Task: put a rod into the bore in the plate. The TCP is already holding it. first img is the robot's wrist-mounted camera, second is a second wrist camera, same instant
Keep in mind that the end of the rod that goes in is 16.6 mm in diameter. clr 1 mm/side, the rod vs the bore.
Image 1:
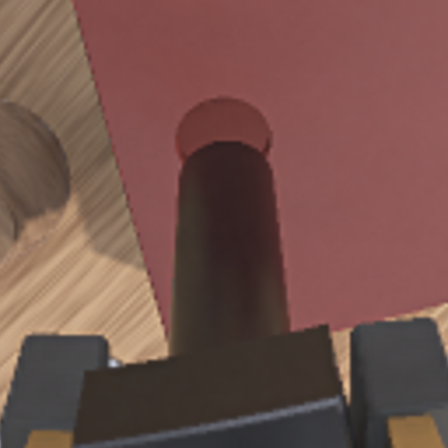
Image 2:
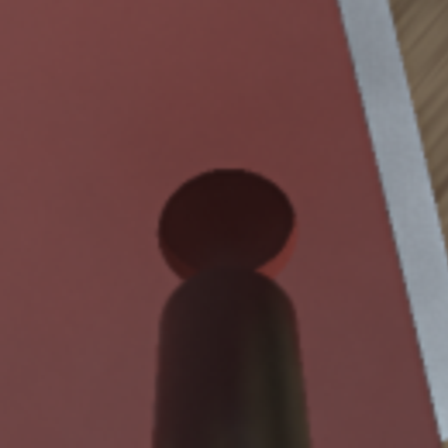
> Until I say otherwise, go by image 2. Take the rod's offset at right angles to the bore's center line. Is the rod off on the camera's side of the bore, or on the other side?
the other side
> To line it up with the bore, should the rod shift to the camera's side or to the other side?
the camera's side
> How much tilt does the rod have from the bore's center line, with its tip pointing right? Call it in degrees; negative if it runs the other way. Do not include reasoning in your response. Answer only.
0
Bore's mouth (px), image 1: [223, 141]
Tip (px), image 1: [226, 183]
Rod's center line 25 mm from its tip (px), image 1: [227, 247]
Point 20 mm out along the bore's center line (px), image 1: [224, 183]
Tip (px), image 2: [228, 328]
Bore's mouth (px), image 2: [227, 232]
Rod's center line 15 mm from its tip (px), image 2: [229, 381]
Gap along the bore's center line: 25.6 mm
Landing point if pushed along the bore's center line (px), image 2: [225, 249]
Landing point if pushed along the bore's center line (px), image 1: [224, 129]
